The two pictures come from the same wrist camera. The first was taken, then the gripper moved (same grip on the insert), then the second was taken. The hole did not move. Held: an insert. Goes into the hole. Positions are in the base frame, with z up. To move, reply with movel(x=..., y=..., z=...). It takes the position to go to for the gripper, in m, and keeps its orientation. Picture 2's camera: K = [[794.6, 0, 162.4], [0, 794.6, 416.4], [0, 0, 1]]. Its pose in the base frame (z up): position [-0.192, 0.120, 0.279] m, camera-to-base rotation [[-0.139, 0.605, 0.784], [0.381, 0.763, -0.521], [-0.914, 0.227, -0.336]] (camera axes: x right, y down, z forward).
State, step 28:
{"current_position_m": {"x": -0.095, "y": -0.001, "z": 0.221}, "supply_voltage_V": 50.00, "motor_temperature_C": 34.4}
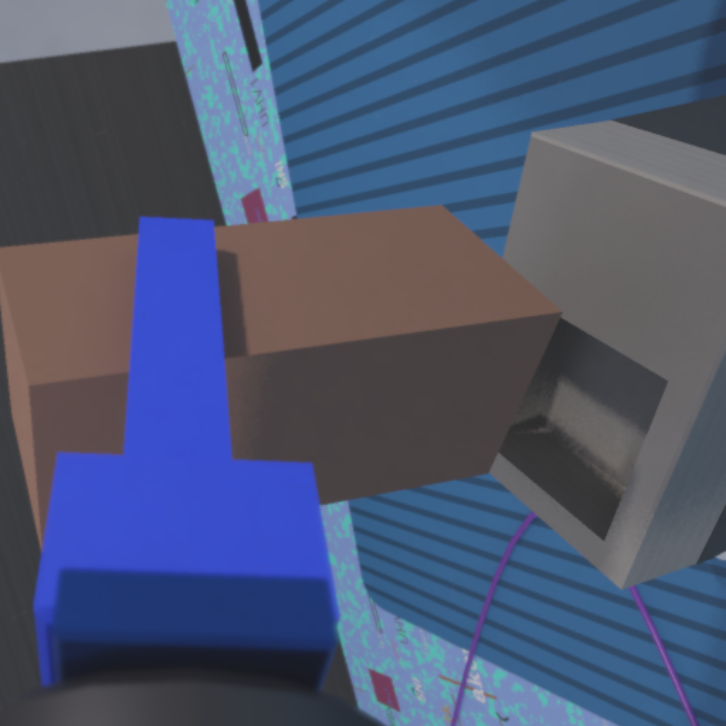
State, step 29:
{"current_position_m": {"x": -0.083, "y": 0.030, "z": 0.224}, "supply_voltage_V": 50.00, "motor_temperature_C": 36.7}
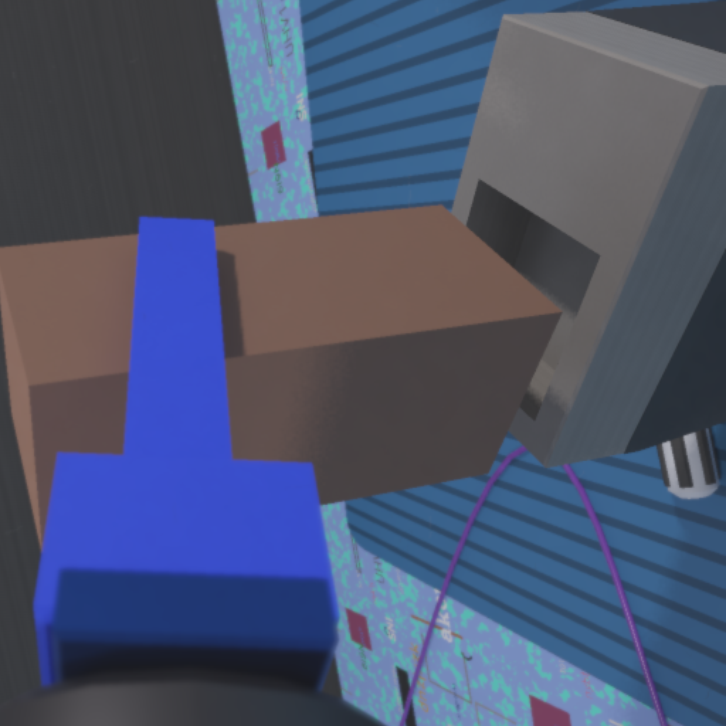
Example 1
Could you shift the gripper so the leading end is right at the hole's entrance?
movel(x=-0.076, y=0.018, z=0.200)
